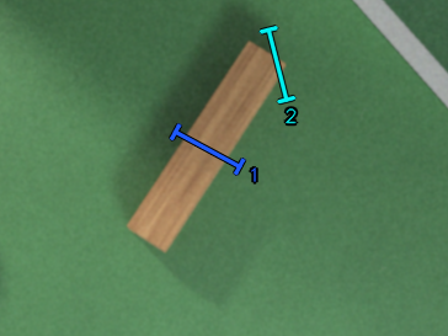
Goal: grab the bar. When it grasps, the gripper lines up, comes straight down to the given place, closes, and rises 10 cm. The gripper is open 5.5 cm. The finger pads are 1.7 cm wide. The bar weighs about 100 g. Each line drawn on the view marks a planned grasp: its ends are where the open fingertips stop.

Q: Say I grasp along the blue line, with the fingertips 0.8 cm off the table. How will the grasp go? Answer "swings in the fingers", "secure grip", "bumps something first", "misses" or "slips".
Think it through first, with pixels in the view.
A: Open fingertips: [175, 132] and [239, 166]
Way in: clear.
The fingers overlap it by 2.4 cm from their tips.
Width at the pads: 3.2 cm
Once gripped, the pads press on it head-on.
Weight: about 100 g
Center of mass: [207, 147], 0.0 cm horizontally from the middle of where it's gripped
The pads can hold that.
Answer: secure grip
